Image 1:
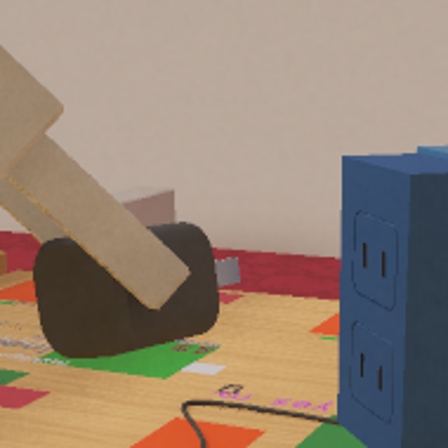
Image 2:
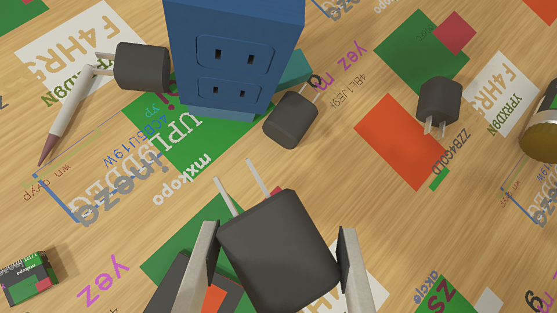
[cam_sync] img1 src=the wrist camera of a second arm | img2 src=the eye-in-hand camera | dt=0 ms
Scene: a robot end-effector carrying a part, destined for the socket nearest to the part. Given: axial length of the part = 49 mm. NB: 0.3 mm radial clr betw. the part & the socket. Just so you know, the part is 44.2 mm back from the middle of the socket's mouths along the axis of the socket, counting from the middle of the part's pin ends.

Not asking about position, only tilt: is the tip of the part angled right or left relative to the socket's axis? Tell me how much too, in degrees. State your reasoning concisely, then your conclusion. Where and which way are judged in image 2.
Tip at (231, 168)
30 mm back along its center line: (273, 244)
If it were straight, that would be at (223, 257)
The difference has a component of 49.5 px right
At about 2.99 px/mm, that's 49.5 / 2.99 = 16.6 mm
Its back end leans asin(16.6 / 30) = 34° that way, so its tip points left
Final answer: 34° left

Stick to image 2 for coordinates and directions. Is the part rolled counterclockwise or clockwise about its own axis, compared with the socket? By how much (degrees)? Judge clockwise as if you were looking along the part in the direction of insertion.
12° counterclockwise
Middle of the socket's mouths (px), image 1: (374, 259)
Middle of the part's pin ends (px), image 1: (219, 271)
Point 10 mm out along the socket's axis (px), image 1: (339, 262)
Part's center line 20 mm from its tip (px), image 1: (165, 281)
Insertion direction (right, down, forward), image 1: [0.95, -0.08, 0.29]
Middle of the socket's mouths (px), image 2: (234, 57)
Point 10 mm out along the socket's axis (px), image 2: (232, 80)
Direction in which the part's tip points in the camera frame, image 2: [-0.50, -0.85, 0.15]
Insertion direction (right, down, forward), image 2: [0.05, -0.96, 0.26]
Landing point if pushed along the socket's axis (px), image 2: (241, 57)
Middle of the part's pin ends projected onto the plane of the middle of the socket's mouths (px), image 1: (378, 261)
